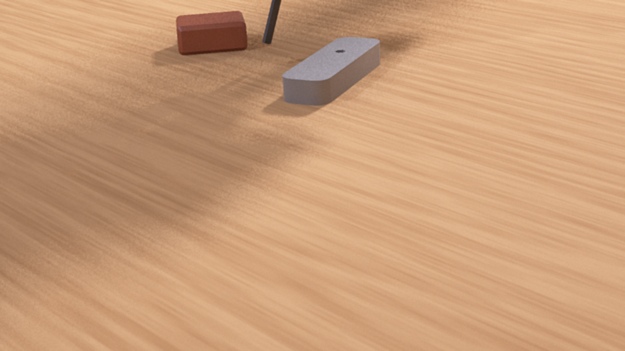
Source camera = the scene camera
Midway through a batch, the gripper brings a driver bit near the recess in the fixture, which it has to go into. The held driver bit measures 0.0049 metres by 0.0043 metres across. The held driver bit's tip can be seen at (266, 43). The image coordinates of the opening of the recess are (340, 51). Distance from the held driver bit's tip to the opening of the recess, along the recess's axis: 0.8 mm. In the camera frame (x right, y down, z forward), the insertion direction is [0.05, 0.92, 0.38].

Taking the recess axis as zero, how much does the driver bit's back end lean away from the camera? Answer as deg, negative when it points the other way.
+5
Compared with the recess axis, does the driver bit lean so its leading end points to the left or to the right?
Left
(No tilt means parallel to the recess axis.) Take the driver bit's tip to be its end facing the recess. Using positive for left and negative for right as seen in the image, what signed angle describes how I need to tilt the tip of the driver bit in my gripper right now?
-17°
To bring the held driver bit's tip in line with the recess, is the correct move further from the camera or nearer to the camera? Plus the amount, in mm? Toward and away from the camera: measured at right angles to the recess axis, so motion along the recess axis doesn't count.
21.0 mm nearer
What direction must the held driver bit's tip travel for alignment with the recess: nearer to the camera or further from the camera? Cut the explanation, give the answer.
Nearer
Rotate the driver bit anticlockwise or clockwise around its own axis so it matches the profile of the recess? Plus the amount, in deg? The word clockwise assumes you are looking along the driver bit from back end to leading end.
Can't tell exactly from this view: somewhere between 24° clockwise and 26° anticlockwise. I'd look again from closer, or from another side.
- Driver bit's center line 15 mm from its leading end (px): (273, 15)
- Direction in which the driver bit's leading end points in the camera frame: [-0.24, 0.93, 0.29]
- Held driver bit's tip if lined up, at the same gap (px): (340, 49)
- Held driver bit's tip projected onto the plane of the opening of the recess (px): (266, 44)
